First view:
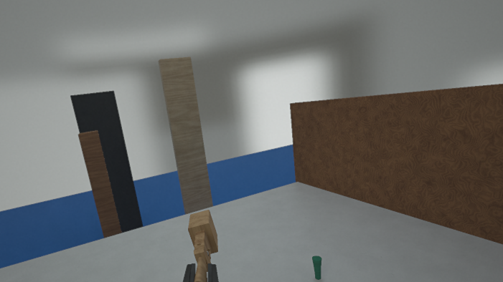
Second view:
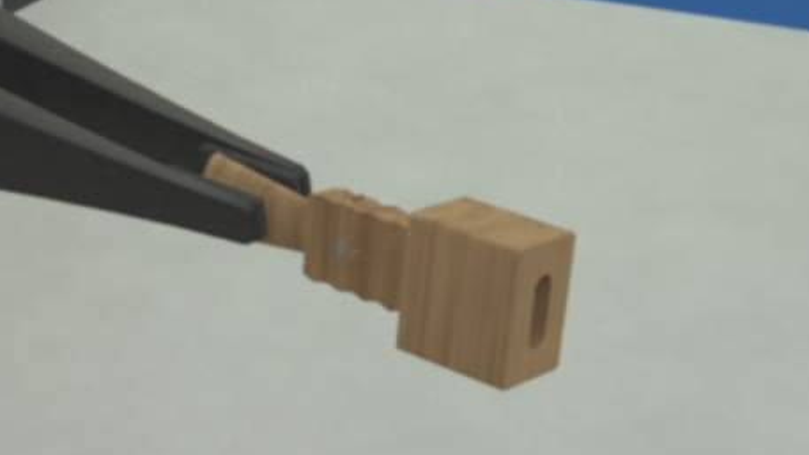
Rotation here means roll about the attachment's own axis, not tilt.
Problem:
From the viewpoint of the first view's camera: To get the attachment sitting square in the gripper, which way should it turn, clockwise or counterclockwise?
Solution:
clockwise
